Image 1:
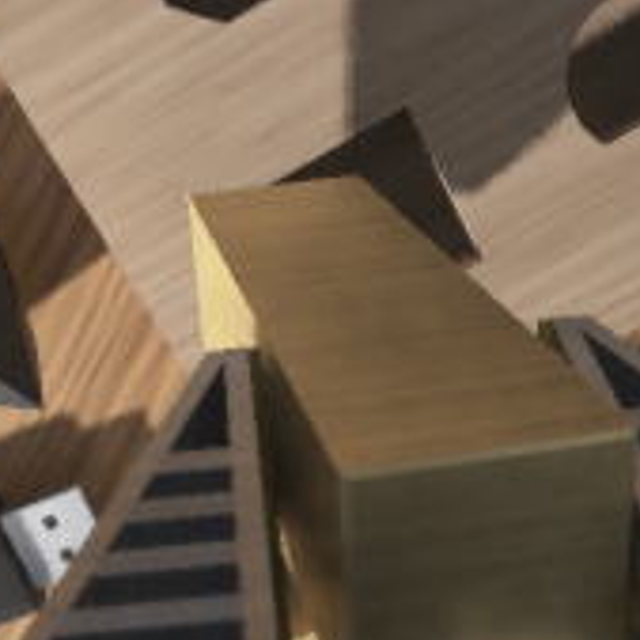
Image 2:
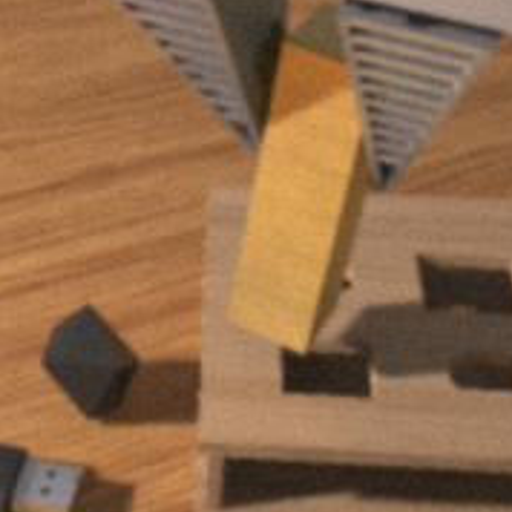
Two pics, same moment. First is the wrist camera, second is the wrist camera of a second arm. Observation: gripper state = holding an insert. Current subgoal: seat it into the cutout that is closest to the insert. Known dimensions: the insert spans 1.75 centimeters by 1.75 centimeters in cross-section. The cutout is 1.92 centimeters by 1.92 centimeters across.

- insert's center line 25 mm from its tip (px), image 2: (304, 221)
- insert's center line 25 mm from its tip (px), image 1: (332, 346)
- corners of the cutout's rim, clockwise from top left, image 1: (251, 194), (406, 105), (483, 258), (334, 341)
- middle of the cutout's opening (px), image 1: (369, 227)
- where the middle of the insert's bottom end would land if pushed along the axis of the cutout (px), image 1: (274, 245)
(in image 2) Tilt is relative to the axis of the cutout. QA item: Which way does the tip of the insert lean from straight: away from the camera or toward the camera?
The tip leans 5° away from the camera.
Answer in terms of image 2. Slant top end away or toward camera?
away
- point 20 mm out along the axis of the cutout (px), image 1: (393, 271)
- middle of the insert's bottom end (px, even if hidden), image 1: (279, 267)
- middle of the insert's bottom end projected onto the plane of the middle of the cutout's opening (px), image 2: (278, 354)
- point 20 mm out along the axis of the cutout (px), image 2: (336, 288)
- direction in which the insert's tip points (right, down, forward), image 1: [-0.19, -0.42, 0.89]
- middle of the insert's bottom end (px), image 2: (282, 315)
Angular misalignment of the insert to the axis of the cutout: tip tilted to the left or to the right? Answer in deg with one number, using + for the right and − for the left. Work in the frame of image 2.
-6
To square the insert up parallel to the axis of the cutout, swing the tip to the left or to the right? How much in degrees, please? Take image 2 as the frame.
6° right
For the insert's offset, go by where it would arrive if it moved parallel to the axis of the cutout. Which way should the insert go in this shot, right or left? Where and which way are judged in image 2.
It should go right.
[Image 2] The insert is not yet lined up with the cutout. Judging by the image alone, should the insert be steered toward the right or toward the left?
Toward the right
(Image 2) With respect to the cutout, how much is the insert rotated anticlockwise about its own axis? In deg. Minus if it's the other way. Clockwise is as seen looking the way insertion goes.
-25
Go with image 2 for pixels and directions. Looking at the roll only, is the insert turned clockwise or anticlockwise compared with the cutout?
clockwise
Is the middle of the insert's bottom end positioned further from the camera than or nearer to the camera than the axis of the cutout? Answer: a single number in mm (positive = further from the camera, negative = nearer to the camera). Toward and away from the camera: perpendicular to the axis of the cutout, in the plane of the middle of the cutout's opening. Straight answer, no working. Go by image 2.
2
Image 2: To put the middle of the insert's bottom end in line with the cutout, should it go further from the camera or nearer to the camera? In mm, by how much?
2 mm nearer
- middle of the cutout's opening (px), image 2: (327, 367)
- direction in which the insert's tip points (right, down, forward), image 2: [-0.12, 0.76, 0.64]
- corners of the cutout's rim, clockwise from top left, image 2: (280, 336), (370, 341), (376, 398), (282, 393)
